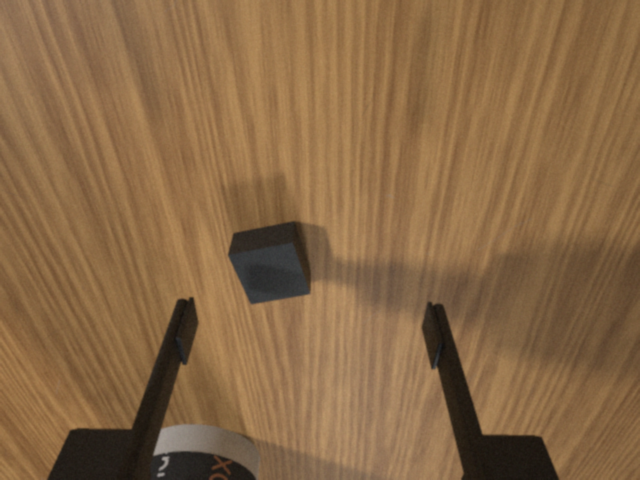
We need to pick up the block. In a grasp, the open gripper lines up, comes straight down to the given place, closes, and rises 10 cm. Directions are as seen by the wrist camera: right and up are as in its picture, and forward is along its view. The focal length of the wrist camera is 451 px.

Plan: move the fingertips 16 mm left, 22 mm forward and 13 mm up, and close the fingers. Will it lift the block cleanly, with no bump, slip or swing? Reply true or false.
true
